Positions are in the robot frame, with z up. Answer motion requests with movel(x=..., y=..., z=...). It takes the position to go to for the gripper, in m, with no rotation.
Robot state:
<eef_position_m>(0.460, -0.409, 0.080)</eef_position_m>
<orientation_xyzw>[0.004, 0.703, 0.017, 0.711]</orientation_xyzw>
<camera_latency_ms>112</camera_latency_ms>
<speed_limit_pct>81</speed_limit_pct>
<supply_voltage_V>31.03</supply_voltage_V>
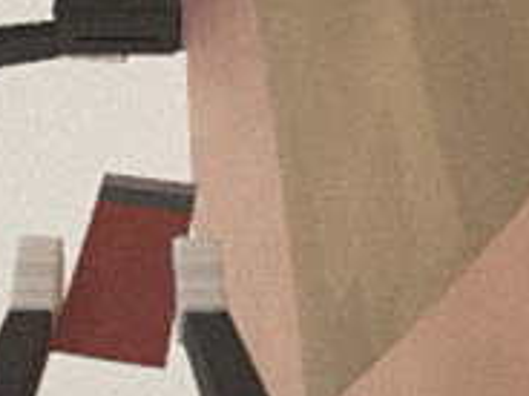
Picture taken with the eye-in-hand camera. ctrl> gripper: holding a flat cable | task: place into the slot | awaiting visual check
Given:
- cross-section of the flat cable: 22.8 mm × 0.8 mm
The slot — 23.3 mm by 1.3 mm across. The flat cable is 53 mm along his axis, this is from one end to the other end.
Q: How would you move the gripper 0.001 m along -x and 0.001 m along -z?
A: movel(x=0.459, y=-0.409, z=0.079)
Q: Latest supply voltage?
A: 31.03 V
